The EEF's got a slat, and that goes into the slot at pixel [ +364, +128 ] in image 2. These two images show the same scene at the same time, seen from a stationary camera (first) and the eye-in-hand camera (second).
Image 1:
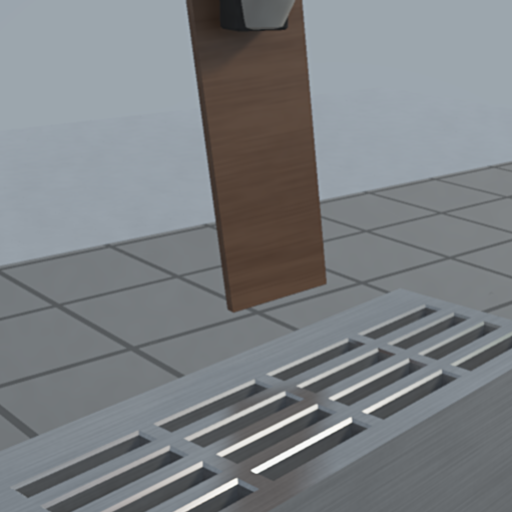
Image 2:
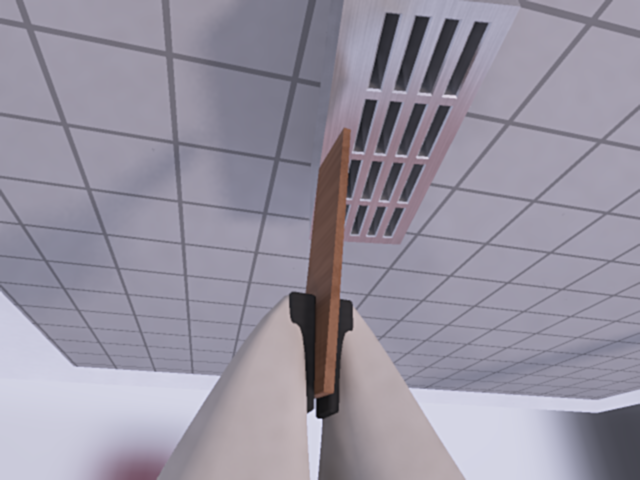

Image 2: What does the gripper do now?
Tilt the slat's tail end 4.7° right and 2.9° toward the camera, pivoting on its leading end. Roll it 14.5° counterclockwise, as seen from its tail end. Shift the slat 10.9 mm right and 1.8 mm away from the camera. Then guide it straight in.
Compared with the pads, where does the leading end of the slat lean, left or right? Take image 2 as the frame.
right
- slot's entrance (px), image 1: (317, 358)
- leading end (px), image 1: (278, 297)
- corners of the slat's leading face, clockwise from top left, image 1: (227, 310), (320, 281), (326, 284), (233, 313)
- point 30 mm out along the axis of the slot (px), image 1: (319, 219)
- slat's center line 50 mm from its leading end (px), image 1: (251, 49)
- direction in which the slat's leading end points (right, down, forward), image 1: [0.08, 0.90, 0.43]
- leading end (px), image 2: (333, 149)
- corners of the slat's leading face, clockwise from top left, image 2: (343, 126), (350, 129), (325, 170), (318, 168)
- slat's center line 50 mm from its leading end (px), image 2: (321, 287)
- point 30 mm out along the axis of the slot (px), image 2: (369, 196)
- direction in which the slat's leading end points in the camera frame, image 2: [0.09, -0.87, 0.48]
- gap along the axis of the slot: 11.0 mm
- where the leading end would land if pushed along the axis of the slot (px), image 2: (333, 126)
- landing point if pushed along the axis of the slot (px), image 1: (278, 344)
